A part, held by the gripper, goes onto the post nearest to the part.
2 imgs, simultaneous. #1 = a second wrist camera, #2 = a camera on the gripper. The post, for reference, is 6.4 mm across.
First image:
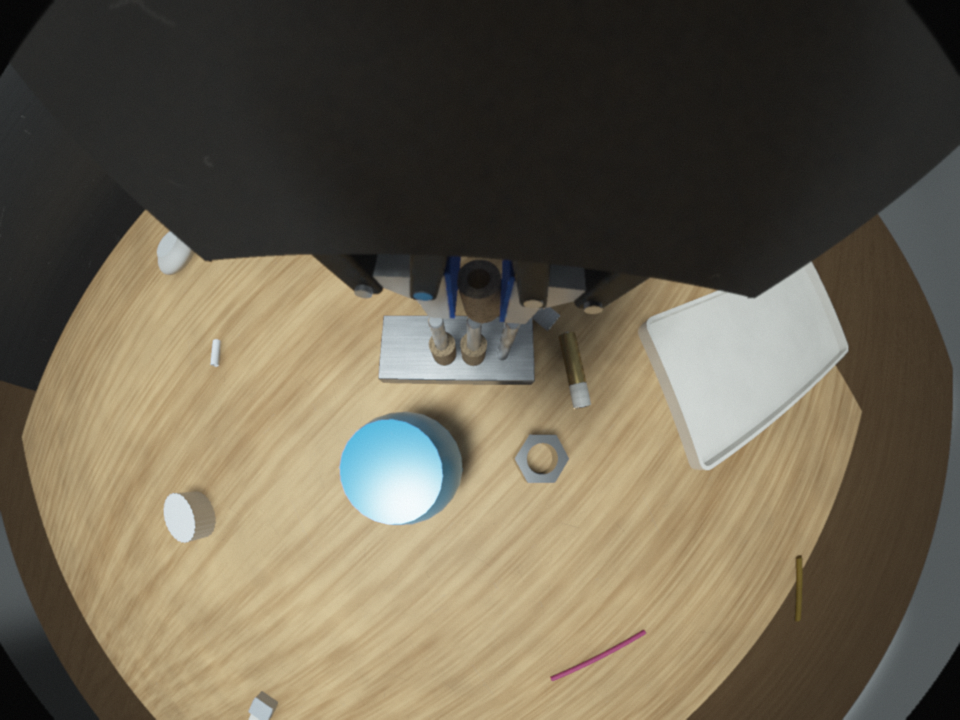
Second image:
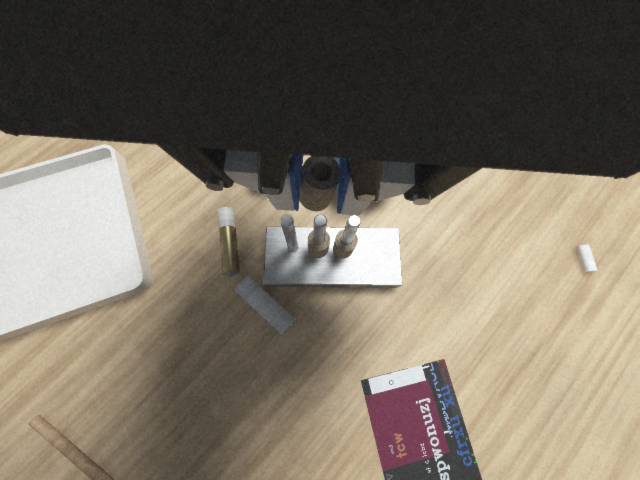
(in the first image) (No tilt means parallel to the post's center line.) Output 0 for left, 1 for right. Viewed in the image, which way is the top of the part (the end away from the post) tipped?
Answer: 0
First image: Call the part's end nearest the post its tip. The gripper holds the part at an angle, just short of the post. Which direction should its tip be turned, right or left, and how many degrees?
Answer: Left, 6 degrees
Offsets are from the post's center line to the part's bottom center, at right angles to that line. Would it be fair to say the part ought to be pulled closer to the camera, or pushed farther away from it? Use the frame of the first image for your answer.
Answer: pushed
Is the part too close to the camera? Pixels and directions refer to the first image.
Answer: Yes.
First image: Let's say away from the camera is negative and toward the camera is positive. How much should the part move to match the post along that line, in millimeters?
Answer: -2.3 mm
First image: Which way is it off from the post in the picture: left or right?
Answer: Right
